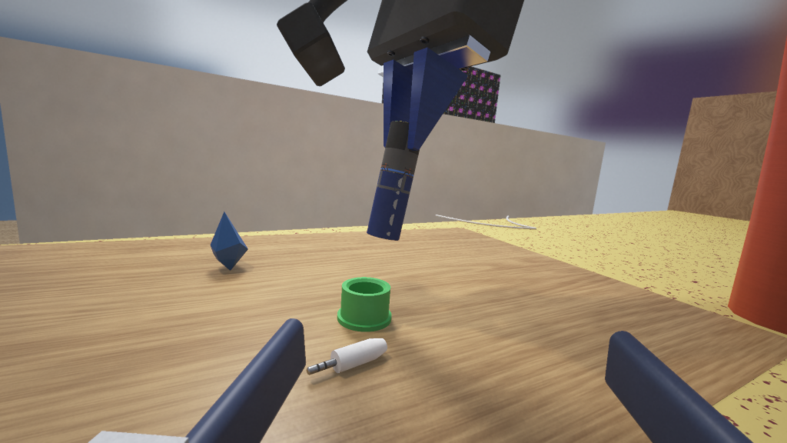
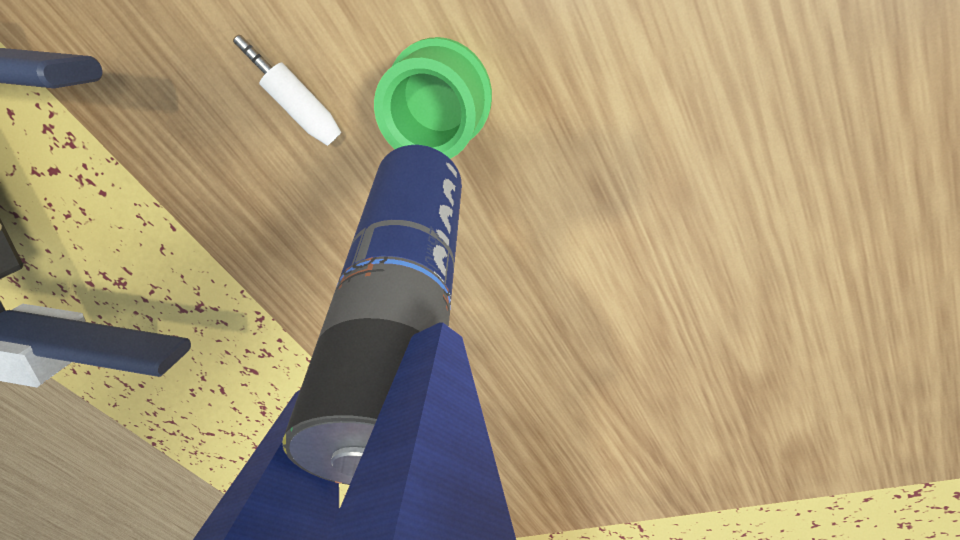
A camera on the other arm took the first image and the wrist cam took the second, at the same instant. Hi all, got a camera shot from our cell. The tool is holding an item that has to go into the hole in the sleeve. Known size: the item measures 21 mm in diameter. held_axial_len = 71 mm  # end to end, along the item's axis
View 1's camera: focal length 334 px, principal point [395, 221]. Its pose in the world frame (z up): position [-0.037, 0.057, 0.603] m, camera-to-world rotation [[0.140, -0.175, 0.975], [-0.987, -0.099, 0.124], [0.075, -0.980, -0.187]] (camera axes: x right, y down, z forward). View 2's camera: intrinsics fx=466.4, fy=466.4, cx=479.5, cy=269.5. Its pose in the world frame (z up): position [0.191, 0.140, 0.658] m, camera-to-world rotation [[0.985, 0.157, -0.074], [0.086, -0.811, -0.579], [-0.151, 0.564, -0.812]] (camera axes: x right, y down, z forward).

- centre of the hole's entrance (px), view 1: [366, 285]
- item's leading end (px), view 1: [382, 236]
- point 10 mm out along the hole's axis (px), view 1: [367, 270]
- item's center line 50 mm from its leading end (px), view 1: [400, 158]
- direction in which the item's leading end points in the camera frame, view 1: [-0.22, 0.97, 0.06]
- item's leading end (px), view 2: [419, 182]
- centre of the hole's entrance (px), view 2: [424, 113]
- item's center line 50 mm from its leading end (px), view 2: [384, 342]
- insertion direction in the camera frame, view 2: [0.15, -0.56, 0.81]
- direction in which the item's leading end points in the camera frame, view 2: [0.02, -0.68, 0.73]
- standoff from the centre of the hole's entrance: 0.0308 m
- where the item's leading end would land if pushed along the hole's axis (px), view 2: [445, 140]
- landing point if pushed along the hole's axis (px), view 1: [379, 283]
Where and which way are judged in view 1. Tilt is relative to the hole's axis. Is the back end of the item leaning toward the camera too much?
No
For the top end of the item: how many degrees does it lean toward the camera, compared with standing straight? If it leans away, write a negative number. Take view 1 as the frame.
-7°
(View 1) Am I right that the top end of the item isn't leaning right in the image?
No
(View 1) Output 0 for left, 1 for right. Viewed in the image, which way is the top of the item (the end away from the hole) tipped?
1
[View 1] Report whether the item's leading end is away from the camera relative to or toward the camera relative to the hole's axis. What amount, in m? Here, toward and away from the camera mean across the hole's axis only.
away, 0.0054 m
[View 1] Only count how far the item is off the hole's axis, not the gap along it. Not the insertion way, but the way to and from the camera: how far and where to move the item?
5.4 mm closer to the camera
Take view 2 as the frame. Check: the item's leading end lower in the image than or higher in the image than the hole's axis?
lower
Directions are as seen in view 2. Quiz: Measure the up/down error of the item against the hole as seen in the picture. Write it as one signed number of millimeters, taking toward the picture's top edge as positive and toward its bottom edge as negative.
-7.7 mm
